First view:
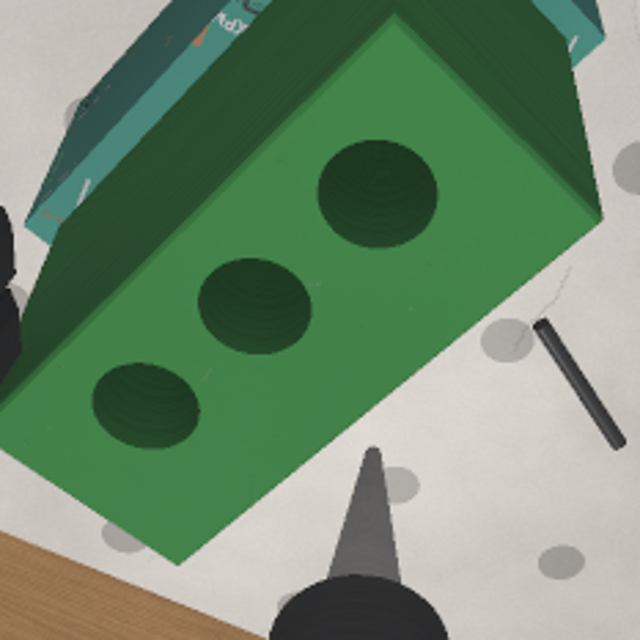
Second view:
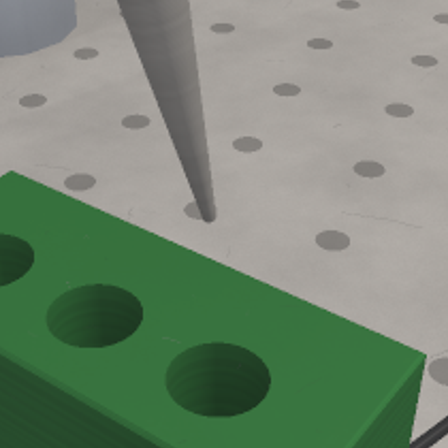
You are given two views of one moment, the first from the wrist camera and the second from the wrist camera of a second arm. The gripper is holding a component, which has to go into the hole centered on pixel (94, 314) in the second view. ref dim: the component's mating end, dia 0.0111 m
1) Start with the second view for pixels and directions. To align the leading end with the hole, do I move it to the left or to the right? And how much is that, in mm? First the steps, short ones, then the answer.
Leading end at (209, 218), hole at (94, 314)
Gap along the axis ≈ 5.1 mm
Pushed straight in, it lands at (209, 243)
Its miss has a component of 117.6 px to the right
Scale that way ≈ 6.27 px/mm
Offset = 117.6 / 6.27 = 18.8 mm
=> left, 18.8 mm

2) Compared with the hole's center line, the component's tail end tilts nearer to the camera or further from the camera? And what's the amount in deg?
nearer, 1°

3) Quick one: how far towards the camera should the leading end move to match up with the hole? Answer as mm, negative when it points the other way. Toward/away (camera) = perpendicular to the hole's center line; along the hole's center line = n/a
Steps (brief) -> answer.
The second view: leading end at (209, 218), hole at (94, 314)
The first view: leading end at (373, 453), hole at (254, 307)
Let g be the gap along the axis, d the offset away from the second view's camera, and s the offset to the right in the second view
s ≈ 18.8 mm
In the second view it looks 13.8 mm out along the axis: 0.76 g + 0.65 d - 0.05 s = 13.8
In the first view it looks 19.3 mm across the axis (right is positive): 0.99 d + 0.13 s = 19.3
Solving: g = 4.8 mm, d = 17.0 mm
=> 17.0

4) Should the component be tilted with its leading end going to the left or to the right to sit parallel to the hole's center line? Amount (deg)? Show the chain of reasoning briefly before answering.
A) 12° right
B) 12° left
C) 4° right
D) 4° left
Leading end at (209, 218)
30 mm back along its center line: (168, 56)
If it were straight, that would be at (210, 49)
The difference has a component of 42.3 px to the left
At about 6.92 px/mm, that's 42.3 / 6.92 = 6.1 mm
Its tail end leans asin(6.1 / 30) = 12° that way, so its leading end points to the right
=> B
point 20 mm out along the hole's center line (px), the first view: (238, 398)
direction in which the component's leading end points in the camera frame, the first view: [0.00, -0.47, 0.88]
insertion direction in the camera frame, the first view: [0.00, -0.64, 0.77]
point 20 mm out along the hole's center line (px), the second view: (84, 206)
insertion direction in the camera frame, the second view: [0.02, 0.79, 0.61]
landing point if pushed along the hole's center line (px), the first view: (374, 431)

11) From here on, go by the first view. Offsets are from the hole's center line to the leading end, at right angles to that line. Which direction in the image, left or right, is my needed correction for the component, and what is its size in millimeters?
Left, 17.7 mm
